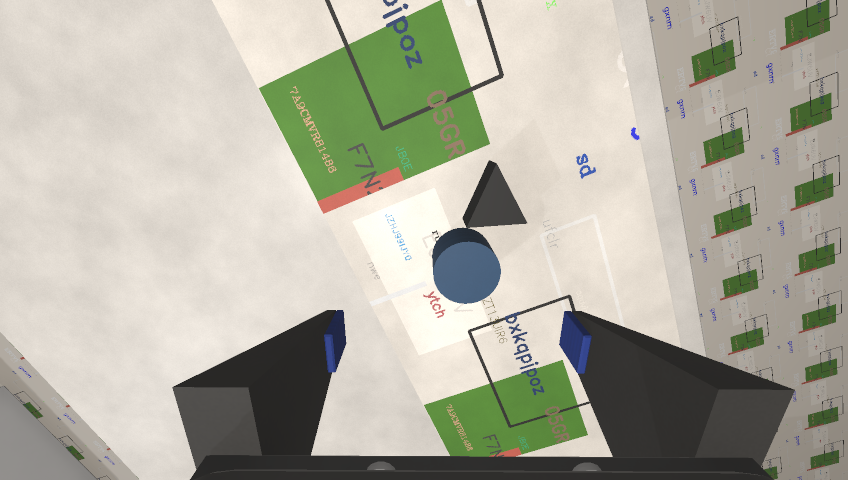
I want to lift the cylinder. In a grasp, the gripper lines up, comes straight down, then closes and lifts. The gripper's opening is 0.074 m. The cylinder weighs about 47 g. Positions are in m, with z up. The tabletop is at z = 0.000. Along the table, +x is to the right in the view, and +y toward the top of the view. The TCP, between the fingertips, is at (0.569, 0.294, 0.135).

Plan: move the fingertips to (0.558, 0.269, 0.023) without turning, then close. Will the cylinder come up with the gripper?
No

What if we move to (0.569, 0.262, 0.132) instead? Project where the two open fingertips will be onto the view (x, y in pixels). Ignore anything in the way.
(353, 395) and (547, 396)

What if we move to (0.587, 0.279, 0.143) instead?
(395, 381) and (617, 382)

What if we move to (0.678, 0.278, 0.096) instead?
(598, 309) and (755, 310)

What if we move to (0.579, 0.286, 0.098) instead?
(385, 295) and (547, 296)
